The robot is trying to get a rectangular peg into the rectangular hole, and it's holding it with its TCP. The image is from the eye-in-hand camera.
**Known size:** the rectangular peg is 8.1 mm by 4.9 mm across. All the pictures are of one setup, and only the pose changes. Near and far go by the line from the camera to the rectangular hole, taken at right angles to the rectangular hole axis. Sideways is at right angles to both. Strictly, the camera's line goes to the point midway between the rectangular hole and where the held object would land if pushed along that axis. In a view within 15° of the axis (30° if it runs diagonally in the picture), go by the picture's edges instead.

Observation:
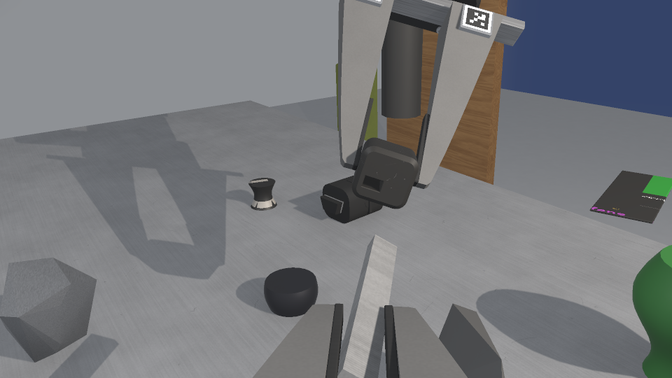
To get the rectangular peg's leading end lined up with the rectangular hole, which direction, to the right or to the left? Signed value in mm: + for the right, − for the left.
-4.2
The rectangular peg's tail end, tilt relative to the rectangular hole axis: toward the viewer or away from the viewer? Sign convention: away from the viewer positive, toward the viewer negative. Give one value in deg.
5
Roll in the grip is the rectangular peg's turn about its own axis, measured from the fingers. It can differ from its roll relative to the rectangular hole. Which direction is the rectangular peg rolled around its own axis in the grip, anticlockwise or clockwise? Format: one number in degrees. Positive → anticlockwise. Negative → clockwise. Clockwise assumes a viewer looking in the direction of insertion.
-28
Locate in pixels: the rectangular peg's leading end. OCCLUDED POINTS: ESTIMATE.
(382, 246)
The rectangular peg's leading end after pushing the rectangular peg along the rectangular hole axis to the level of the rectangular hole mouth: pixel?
(381, 186)
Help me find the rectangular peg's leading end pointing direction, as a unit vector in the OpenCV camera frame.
[0.17, -0.36, 0.92]
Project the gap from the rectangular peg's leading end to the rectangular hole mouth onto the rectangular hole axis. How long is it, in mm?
69.4 mm

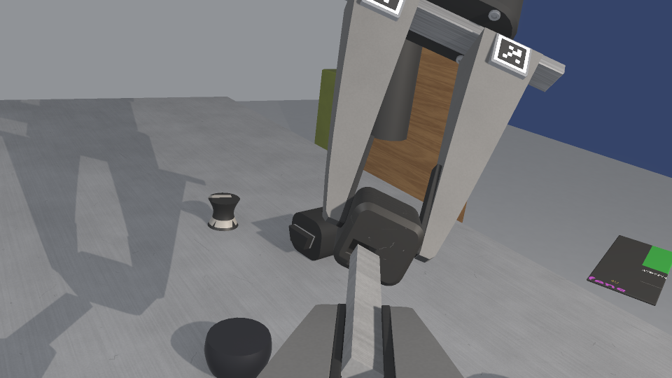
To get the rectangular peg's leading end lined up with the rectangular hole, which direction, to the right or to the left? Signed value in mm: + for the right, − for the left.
-1.3
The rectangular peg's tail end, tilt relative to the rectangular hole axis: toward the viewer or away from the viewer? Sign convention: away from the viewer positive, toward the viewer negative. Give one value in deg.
0
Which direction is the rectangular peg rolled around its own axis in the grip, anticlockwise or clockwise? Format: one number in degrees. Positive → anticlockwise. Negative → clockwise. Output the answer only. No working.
-30
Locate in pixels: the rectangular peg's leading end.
(364, 256)
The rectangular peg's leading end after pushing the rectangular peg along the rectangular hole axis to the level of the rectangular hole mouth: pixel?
(364, 248)
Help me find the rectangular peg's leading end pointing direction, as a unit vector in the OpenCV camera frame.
[0.06, -0.27, 0.96]
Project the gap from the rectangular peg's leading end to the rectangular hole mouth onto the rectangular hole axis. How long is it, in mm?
6.9 mm

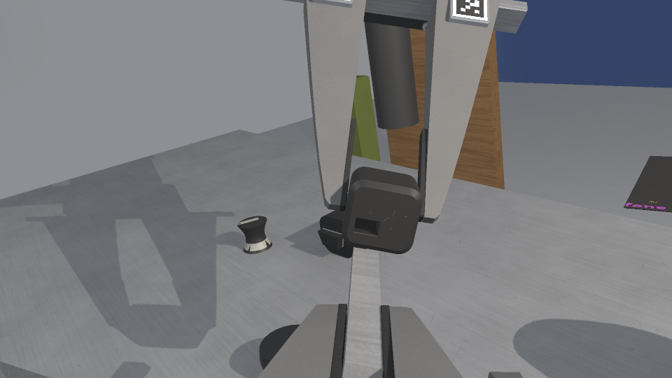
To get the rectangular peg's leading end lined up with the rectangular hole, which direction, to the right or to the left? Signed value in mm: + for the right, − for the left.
0.3
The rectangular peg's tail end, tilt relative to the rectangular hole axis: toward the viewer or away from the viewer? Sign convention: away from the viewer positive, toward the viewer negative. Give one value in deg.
0
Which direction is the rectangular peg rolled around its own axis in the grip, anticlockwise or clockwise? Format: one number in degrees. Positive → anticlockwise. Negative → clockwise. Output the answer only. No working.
-8
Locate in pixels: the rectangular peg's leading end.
(364, 256)
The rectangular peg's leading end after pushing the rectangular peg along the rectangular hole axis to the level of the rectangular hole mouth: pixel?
(365, 238)
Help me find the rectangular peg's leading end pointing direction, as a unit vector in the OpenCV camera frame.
[0.06, -0.27, 0.96]
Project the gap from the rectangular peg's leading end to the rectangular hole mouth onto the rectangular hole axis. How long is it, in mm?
15.8 mm

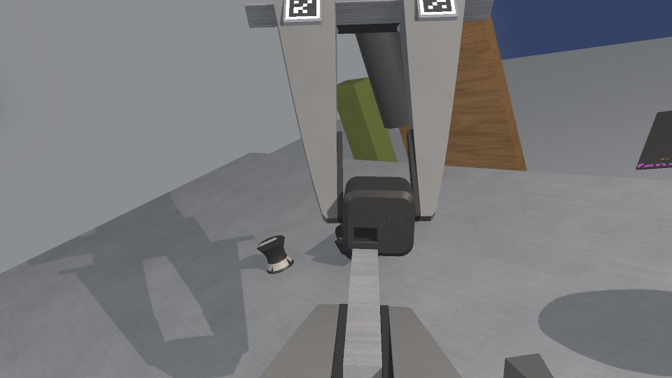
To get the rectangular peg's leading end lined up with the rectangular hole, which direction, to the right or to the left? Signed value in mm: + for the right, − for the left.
0.0
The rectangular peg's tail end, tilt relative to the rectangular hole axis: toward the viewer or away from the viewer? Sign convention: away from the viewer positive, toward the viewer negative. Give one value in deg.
0
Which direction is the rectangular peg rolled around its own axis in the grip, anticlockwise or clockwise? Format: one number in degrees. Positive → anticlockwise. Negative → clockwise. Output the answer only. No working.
0
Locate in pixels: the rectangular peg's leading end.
(364, 256)
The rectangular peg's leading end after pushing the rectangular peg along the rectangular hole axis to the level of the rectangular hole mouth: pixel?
(365, 235)
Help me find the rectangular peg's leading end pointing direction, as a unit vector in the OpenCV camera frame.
[0.06, -0.27, 0.96]
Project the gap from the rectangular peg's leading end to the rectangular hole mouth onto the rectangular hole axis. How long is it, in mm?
19.4 mm

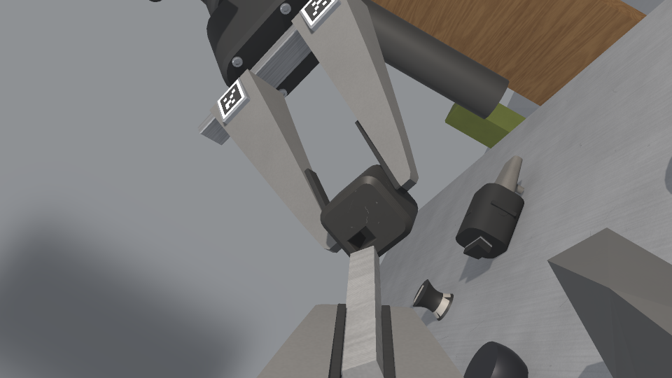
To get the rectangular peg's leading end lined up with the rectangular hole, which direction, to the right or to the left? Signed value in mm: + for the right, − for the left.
-3.5
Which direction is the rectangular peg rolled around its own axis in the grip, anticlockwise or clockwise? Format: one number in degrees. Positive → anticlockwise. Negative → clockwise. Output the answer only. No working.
23
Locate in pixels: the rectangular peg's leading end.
(364, 256)
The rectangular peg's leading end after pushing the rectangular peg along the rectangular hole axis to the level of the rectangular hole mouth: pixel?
(368, 248)
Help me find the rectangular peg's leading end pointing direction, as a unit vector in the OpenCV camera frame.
[0.06, -0.27, 0.96]
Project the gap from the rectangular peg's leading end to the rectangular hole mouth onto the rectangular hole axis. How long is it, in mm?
7.1 mm

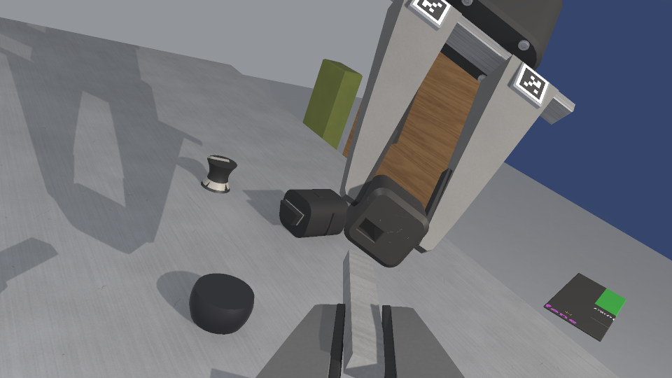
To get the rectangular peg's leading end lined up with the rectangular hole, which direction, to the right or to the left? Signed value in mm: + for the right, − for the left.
4.1
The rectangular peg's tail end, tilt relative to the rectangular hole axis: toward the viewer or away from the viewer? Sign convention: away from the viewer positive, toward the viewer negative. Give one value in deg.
-2
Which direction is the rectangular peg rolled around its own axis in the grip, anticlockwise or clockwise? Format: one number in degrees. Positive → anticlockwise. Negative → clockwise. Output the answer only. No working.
-23
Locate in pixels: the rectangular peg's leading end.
(357, 260)
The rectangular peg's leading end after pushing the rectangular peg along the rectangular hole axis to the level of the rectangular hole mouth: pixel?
(358, 233)
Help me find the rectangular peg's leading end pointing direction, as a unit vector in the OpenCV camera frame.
[0.01, -0.23, 0.97]
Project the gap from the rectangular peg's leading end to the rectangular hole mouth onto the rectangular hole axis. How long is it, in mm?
24.8 mm

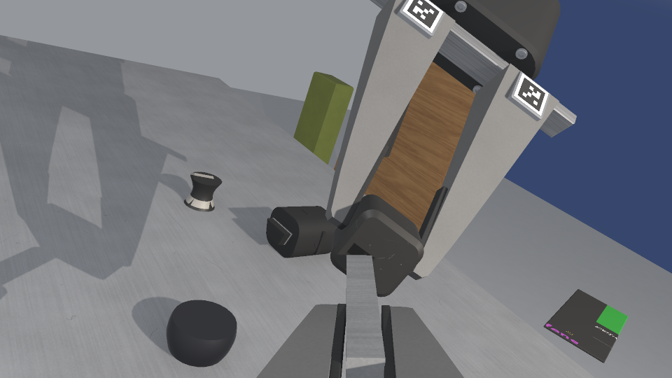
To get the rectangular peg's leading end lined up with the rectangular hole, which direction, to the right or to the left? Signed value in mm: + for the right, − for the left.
0.0
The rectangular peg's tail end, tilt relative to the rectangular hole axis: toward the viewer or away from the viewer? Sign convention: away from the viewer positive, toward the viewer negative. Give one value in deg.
-2
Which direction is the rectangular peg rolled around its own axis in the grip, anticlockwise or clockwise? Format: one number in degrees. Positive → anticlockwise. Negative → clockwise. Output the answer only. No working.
0
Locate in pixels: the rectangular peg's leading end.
(359, 262)
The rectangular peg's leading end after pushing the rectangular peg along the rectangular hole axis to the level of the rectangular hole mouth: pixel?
(359, 256)
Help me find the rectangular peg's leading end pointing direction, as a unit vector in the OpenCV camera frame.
[0.02, -0.21, 0.98]
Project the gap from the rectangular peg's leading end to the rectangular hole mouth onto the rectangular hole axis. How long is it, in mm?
5.0 mm

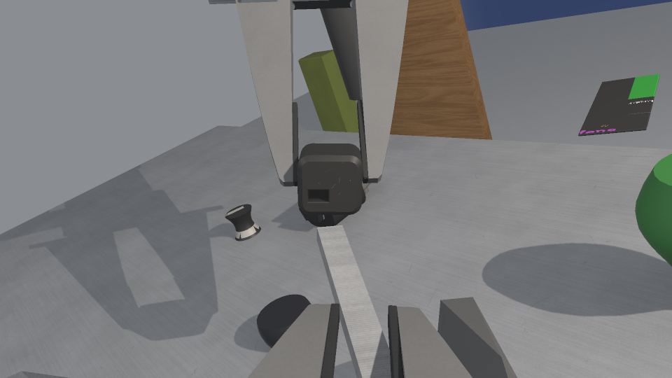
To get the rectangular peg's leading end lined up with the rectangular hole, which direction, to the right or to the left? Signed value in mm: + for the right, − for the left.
-5.0
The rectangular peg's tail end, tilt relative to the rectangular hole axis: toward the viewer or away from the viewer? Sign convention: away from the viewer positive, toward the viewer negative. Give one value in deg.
10
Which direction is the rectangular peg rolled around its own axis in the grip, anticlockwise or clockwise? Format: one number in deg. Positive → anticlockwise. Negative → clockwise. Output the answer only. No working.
-2
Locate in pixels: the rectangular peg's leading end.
(329, 232)
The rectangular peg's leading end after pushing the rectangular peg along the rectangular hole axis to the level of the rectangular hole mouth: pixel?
(331, 188)
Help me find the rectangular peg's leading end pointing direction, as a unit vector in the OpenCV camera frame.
[-0.19, -0.48, 0.86]
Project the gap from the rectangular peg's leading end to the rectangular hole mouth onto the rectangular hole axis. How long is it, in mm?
44.4 mm
